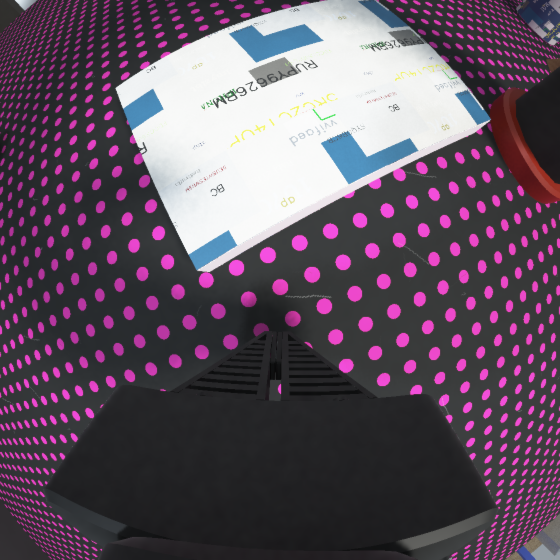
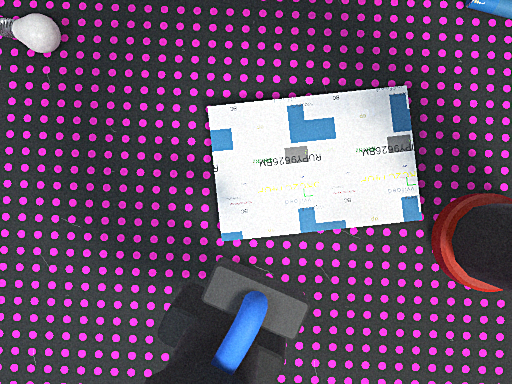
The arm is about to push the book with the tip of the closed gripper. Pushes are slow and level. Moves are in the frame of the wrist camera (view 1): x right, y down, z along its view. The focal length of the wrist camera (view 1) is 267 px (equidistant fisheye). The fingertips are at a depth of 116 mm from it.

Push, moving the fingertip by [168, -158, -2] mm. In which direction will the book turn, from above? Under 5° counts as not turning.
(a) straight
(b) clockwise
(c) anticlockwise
a
